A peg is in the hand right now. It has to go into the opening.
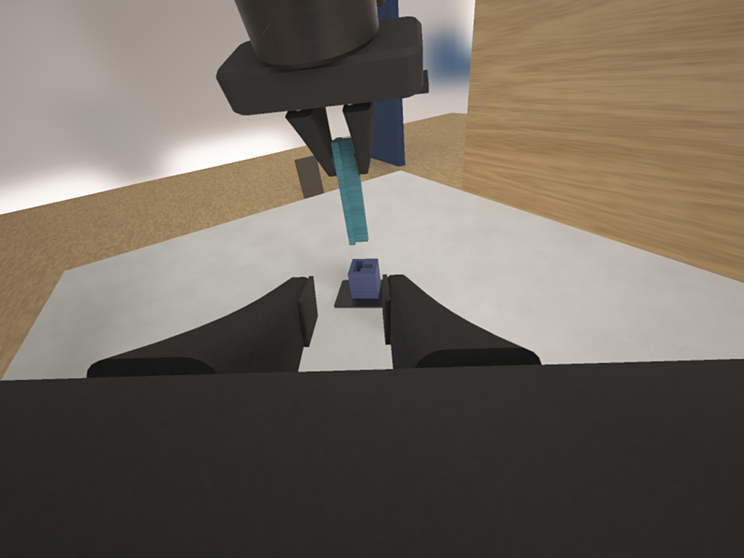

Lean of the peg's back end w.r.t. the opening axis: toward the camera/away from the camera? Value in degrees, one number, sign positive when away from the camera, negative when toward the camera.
0
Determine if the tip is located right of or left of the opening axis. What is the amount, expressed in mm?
0.3 mm right
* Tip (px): [359, 240]
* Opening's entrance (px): [363, 266]
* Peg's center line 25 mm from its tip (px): [356, 217]
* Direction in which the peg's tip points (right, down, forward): [0.10, 0.81, 0.57]
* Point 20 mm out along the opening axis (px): [360, 249]
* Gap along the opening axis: 30.5 mm
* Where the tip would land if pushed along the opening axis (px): [363, 266]
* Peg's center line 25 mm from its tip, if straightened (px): [356, 217]
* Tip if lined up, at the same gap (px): [359, 240]
